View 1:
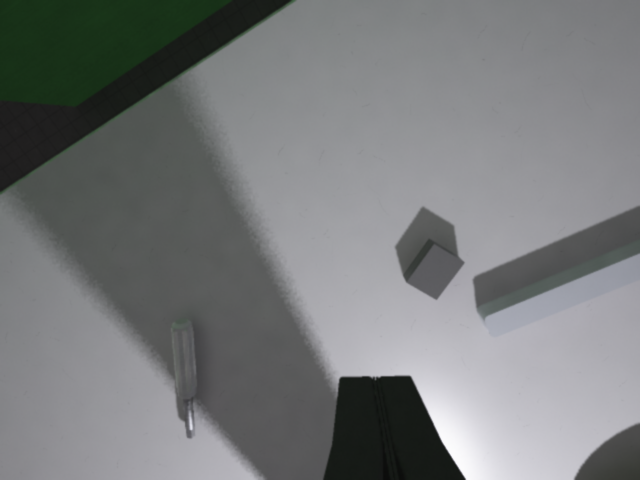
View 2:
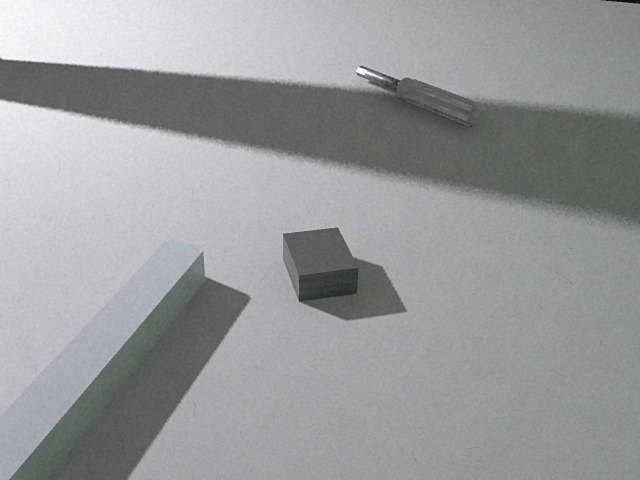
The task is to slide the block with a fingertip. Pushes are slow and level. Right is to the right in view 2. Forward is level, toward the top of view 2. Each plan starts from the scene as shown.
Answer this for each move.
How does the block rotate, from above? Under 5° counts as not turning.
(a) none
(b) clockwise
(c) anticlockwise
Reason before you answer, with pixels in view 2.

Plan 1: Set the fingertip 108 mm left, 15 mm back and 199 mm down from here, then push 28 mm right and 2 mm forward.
Center of mass: (319, 263)
Path: (249, 256) to (304, 255)
Looking along the push, its line passes 12 mm left of the center of mass.
Pushing on the left turns it clockwise.
Answer: b

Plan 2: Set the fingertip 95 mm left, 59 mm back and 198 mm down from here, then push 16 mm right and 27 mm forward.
Center of mass: (319, 263)
Path: (272, 312) to (307, 278)
The line of the push goes through the center of mass.
The fingertip meets that side 34° from head-on, so it slides along it, and the force ends up right of the center of mass.
That turns it counterclockwise.
Answer: c

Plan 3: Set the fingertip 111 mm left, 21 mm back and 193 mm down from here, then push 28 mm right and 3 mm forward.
Center of mass: (319, 263)
Path: (242, 254) to (300, 251)
Looking along the push, its line passes 7 mm left of the center of mass.
Pushing on the left turns it clockwise.
Answer: b

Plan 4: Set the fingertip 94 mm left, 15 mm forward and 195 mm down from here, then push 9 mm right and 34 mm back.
Center of mass: (319, 263)
Path: (281, 219) to (295, 256)
Looking along the push, its line passes 10 mm right of the center of mass.
Pushing on the right turns it counterclockwise.
Answer: c

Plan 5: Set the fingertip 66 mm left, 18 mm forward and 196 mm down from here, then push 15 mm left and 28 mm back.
Center of mass: (319, 263)
Path: (333, 218) to (305, 247)
Looking along the push, its line passes 12 mm right of the center of mass.
Pushing on the right turns it counterclockwise.
Answer: c

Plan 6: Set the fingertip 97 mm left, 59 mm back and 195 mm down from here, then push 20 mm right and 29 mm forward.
Center of mass: (319, 263)
Path: (266, 305) to (310, 269)
The line of the push goes through the center of mass.
The fingertip meets that side 42° from head-on, so it slides along it, and the force ends up right of the center of mass.
That turns it counterclockwise.
Answer: c
